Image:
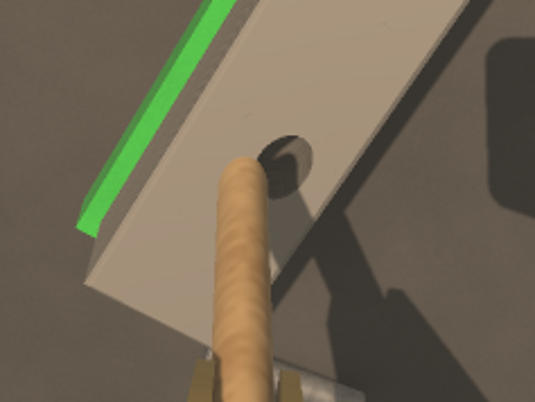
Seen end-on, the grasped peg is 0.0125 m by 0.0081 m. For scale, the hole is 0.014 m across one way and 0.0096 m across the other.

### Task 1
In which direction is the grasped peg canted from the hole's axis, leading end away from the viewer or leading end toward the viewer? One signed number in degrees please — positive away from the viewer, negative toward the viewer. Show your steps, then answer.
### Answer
If it were straight, the grasped peg would be seen about 30° from end-on
It's seen about 32° from end-on
Its tail end leans 32 - 30 = 2° away from the viewer, so its leading end points toward the viewer
Answer: -2

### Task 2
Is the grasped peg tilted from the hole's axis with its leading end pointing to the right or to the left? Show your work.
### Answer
Leading end at [242, 189]
30 mm back along its center line: [242, 302]
If it were straight, that would be at [234, 297]
The difference has a component of 8.3 px to the right
At about 7.13 px/mm, that's 8.3 / 7.13 = 1.2 mm
Its tail end leans asin(1.2 / 30) = 2° that way, so its leading end points to the left
Answer: left

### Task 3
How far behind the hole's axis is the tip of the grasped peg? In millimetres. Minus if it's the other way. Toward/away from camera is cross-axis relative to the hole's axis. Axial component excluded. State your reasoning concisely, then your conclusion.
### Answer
Leading end at [242, 189], hole at [282, 167]
Gap along the axis ≈ 19.7 mm
Pushed straight in, it lands at [246, 133]
Its miss has a component of 32.3 px toward the viewer
Scale that way ≈ 4.99 px/mm
Offset = 32.3 / 4.99 = 6.5 mm
Answer: -6.5

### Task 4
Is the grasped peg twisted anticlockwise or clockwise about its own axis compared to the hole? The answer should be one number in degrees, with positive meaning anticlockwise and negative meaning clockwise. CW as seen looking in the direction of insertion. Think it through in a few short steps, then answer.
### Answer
Across its leading end, its midline runs from [218, 187] to [267, 192]
Matched to the hole, that would run from [221, 179] to [263, 200]
So it's rolled about 23° anticlockwise
Answer: +23

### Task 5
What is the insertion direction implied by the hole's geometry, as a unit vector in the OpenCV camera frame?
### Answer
[0.09, -0.37, 0.92]

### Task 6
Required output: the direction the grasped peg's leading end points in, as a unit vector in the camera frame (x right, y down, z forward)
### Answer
[0.05, -0.40, 0.92]
